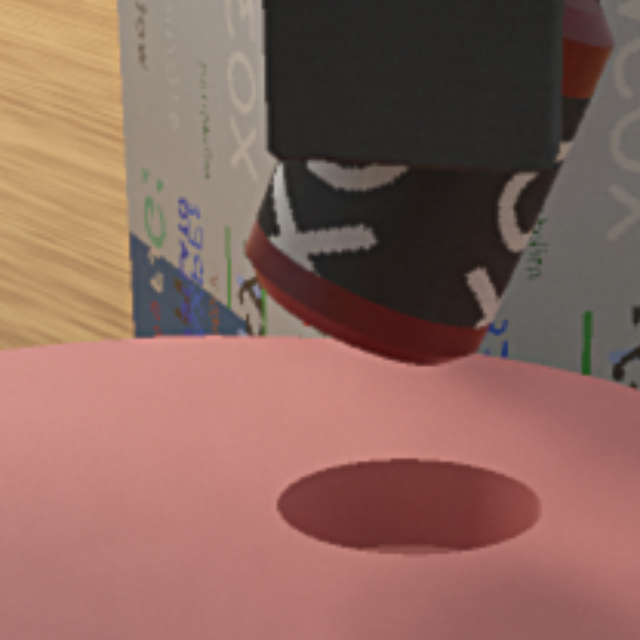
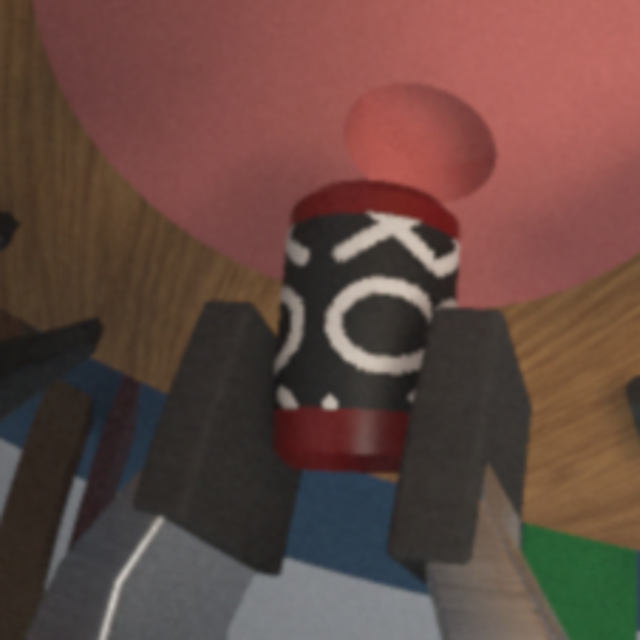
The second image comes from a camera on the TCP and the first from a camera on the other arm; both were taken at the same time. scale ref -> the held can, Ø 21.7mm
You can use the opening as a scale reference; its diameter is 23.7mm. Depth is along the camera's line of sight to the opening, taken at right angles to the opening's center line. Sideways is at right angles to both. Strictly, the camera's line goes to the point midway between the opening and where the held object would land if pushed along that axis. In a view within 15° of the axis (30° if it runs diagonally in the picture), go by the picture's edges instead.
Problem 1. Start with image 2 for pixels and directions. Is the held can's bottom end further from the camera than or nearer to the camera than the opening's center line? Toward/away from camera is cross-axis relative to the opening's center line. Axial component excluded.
nearer
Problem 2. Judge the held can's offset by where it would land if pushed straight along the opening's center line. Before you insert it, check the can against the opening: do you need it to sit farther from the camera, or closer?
Farther
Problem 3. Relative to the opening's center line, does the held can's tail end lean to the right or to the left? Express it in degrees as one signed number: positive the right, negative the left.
13
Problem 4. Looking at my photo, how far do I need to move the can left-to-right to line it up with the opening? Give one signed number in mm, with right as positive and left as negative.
+2.5 mm
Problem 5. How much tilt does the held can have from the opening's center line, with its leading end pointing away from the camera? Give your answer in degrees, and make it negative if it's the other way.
-18
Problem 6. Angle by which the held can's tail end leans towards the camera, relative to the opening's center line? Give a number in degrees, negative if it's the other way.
-18
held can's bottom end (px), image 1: (355, 315)
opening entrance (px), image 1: (410, 504)
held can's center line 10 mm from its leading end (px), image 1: (399, 210)
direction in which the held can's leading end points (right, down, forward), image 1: [-0.42, 0.82, 0.38]
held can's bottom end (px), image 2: (376, 208)
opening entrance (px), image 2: (418, 147)
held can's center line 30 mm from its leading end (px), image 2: (363, 452)
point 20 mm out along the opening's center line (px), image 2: (382, 250)
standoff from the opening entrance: 17.1 mm
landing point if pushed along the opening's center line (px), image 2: (410, 121)
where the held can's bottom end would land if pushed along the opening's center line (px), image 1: (356, 500)
